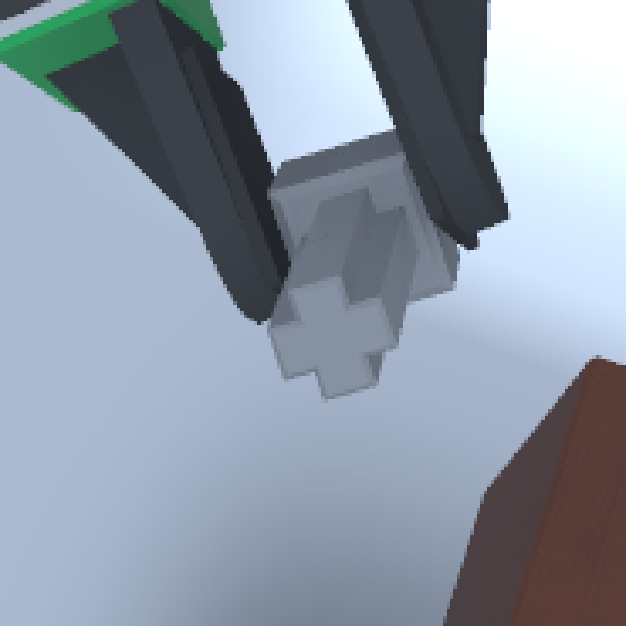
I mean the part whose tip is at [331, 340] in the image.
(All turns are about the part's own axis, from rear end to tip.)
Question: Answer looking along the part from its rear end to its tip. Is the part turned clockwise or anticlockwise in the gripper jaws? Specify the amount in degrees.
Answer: Anticlockwise, 6 degrees
